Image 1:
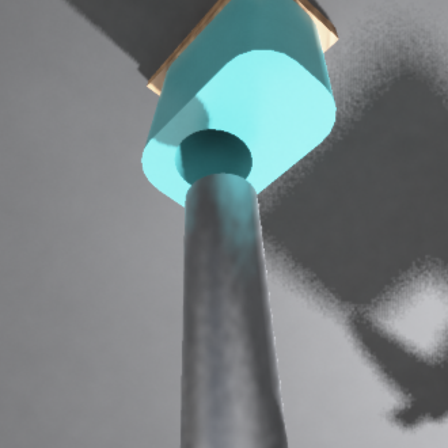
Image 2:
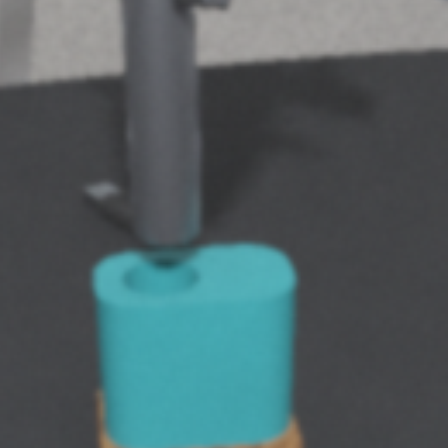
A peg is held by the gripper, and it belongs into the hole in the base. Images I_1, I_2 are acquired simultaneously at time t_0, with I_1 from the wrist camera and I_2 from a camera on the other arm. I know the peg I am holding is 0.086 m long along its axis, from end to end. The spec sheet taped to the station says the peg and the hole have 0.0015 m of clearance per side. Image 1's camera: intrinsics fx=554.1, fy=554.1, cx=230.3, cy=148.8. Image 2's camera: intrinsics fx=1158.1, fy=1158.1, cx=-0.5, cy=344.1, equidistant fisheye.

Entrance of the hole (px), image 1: (213, 161)
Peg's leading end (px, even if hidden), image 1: (221, 196)
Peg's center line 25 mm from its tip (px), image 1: (225, 289)
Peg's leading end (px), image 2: (167, 231)
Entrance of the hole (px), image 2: (160, 277)
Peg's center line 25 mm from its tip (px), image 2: (163, 137)
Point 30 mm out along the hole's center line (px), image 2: (155, 162)
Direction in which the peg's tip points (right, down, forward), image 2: [0.11, 0.80, 0.59]
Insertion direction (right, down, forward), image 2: [0.10, 0.86, 0.49]
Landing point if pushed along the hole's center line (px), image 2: (168, 280)
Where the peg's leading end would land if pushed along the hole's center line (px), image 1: (223, 161)

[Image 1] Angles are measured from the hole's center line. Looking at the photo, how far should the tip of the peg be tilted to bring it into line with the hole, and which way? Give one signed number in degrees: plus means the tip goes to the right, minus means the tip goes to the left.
5.5°

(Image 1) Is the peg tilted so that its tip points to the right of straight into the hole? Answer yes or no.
no

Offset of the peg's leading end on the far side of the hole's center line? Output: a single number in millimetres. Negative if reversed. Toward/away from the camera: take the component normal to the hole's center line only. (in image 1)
-0.4

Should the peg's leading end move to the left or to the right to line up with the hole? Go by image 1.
Left

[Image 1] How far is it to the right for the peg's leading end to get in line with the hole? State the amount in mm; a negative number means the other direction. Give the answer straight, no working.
-2.5

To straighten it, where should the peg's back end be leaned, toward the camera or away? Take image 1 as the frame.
It should be leaned toward the camera.

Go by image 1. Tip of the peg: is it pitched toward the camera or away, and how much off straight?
Toward, 4.3°
